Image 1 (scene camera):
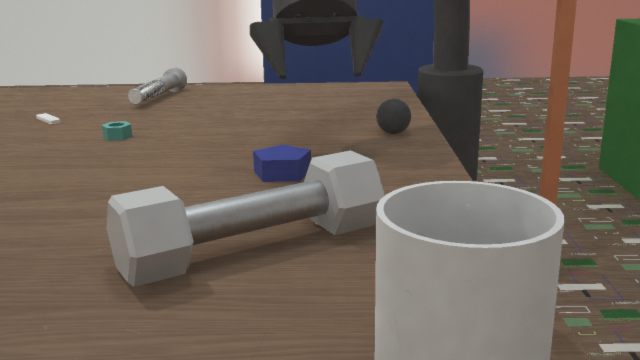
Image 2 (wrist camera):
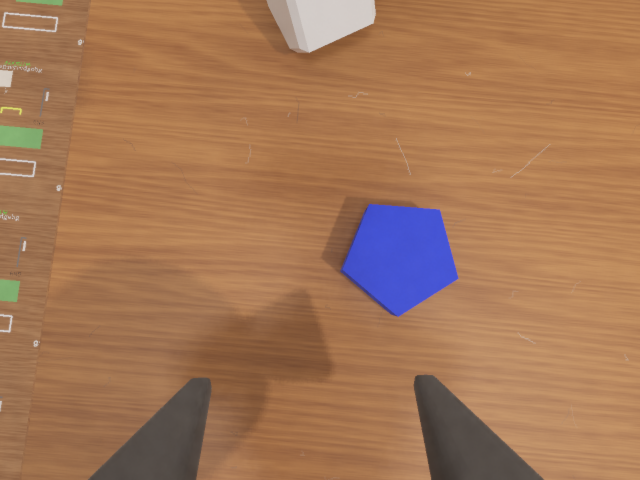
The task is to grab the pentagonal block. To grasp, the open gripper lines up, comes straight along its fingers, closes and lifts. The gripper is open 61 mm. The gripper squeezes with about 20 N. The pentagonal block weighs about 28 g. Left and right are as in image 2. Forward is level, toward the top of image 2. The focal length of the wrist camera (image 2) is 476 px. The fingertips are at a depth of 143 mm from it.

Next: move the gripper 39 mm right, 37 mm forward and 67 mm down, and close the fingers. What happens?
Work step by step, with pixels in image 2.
Open fingertips: [331, 270] and [466, 268]
Their height above the table: 9 mm
Way in: clear.
The fingers overlap it by 16 mm from their tips.
Width at the pads: 49 mm
Once gripped, the pads press on it head-on.
Weight: about 28 g
Center of mass: [397, 256]
The pads can hold that.
Answer: It's held firmly, and lifts cleanly.

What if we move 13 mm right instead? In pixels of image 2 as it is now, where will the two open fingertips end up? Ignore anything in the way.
[253, 383] and [455, 381]

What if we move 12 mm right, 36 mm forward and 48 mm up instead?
[224, 250] and [517, 248]

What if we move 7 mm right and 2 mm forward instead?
[233, 378] and [435, 375]
